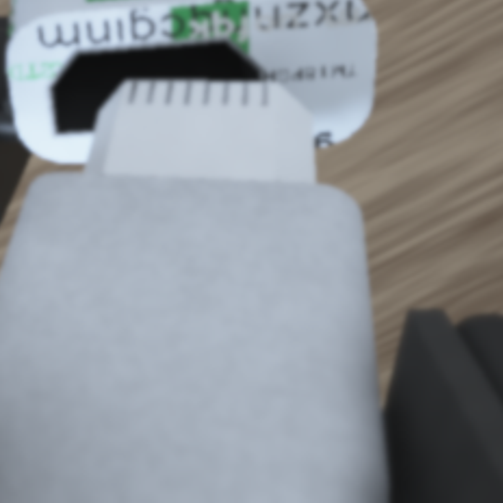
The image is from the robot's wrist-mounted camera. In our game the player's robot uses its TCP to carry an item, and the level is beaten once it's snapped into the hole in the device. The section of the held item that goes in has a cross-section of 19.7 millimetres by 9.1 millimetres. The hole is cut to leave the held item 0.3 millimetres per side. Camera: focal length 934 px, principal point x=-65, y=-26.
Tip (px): x=203, y=119
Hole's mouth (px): x=153, y=87
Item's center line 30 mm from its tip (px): x=172, y=376
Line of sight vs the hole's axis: 34.3°
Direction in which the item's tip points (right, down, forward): [0.31, -0.47, 0.82]
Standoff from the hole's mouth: 3 mm

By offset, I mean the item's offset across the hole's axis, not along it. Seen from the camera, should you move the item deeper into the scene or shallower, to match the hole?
Shallower

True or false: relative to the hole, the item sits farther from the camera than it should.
True

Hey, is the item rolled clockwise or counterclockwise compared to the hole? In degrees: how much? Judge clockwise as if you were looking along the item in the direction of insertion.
Counterclockwise, 2.7°

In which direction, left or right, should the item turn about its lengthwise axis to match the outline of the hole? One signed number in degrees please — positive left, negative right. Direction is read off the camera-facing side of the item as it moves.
-2.7

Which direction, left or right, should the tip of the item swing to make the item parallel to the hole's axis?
Left

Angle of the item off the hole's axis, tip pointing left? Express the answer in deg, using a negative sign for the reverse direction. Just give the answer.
-12.3
